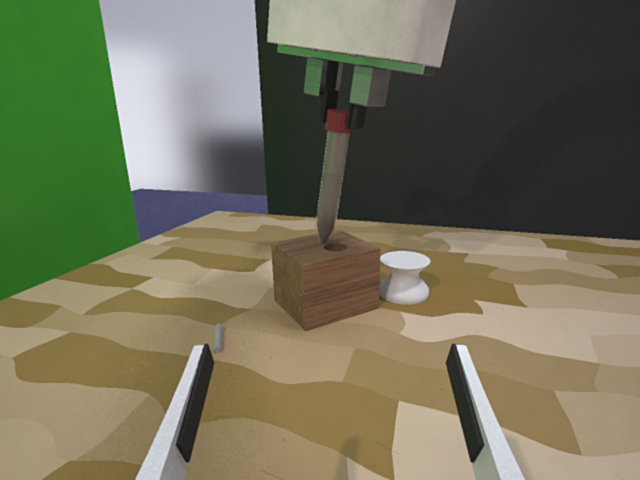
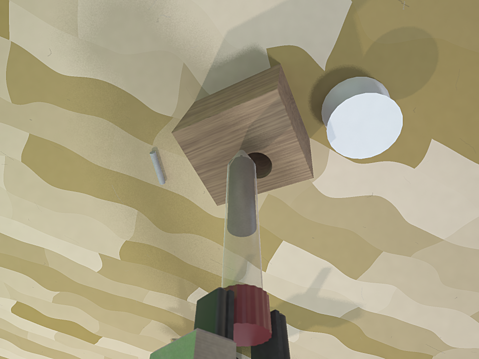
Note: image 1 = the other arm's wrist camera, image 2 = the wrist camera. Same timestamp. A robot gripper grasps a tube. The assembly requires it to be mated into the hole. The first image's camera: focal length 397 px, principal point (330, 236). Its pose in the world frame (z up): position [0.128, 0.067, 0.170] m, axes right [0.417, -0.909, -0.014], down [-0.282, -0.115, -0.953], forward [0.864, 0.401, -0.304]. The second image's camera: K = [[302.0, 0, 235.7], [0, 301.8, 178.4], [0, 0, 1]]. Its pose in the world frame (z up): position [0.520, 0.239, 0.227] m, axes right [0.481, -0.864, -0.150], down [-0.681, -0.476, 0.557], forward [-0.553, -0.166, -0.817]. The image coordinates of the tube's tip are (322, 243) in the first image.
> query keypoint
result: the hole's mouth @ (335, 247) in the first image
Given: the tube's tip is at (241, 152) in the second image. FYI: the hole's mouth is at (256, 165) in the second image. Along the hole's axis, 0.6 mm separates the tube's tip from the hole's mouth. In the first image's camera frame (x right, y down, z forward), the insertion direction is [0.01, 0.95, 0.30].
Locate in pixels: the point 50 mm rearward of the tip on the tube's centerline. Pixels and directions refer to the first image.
(330, 189)
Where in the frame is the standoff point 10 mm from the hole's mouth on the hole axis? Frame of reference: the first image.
(335, 236)
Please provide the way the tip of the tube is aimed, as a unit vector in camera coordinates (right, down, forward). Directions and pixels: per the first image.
[-0.13, 0.90, 0.41]
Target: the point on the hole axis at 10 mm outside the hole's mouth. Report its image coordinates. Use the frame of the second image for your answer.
(255, 174)
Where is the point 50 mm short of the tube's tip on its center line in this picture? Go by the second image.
(241, 209)
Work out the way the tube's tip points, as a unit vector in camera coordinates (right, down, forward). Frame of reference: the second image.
[0.01, -0.66, 0.75]
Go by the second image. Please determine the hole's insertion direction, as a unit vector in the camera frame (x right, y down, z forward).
[0.15, -0.56, 0.82]
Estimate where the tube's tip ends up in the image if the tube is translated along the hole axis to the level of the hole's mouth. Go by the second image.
(241, 152)
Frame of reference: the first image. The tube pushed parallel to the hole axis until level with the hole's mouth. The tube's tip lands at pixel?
(323, 244)
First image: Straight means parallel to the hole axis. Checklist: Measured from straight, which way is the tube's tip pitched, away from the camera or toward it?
The tip is pitched 7° away from the camera.
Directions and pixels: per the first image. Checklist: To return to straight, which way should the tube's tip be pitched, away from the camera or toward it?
The tip should be pitched 7° toward the camera.
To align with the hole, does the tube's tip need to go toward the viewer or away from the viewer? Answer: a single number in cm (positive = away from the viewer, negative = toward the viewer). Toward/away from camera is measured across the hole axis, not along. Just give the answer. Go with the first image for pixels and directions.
-0.9
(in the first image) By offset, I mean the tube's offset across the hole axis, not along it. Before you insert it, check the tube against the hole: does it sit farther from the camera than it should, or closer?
Farther
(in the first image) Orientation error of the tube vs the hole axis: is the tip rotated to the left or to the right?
left
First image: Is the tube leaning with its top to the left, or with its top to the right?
Top to the right
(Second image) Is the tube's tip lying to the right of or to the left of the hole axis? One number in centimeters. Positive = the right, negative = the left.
-1.2
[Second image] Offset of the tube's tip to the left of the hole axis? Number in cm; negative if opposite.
1.2
